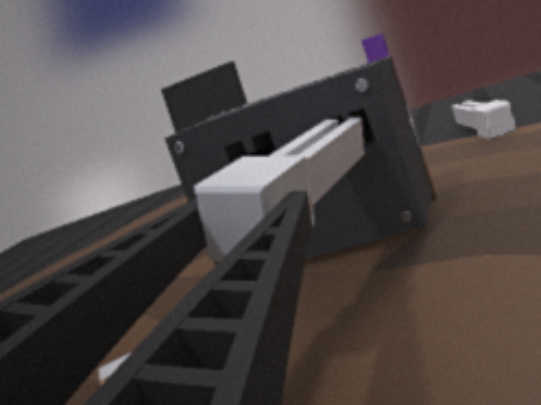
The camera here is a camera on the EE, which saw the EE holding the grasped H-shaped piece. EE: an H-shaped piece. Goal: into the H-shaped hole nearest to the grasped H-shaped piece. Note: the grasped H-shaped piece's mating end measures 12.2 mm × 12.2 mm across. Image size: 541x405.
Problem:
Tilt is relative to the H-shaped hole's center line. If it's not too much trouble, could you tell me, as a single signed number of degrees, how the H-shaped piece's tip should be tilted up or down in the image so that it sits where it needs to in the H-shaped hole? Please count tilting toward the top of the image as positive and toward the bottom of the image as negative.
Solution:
-2°
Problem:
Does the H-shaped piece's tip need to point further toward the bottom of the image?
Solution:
Yes
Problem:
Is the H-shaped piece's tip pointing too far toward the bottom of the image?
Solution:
No
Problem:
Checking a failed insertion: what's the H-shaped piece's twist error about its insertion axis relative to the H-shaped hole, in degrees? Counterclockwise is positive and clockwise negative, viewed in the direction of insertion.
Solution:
-14°
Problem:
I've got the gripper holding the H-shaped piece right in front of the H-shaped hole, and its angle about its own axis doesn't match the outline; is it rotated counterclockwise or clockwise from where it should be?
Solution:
It's rotated 14° clockwise from where it should be.
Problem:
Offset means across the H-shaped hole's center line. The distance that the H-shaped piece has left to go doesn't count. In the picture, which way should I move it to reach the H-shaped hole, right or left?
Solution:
right
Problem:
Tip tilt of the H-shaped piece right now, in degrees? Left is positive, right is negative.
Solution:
-5°
